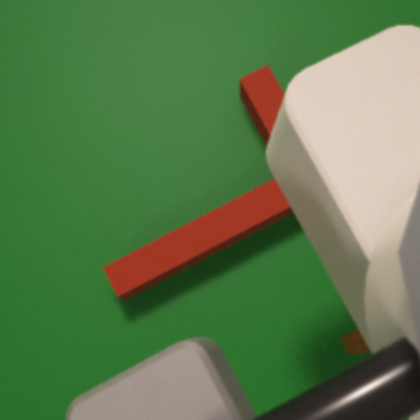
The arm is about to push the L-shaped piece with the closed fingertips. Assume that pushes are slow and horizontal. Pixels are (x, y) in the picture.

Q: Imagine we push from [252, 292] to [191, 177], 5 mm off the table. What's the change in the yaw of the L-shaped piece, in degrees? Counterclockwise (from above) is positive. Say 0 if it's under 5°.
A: -29
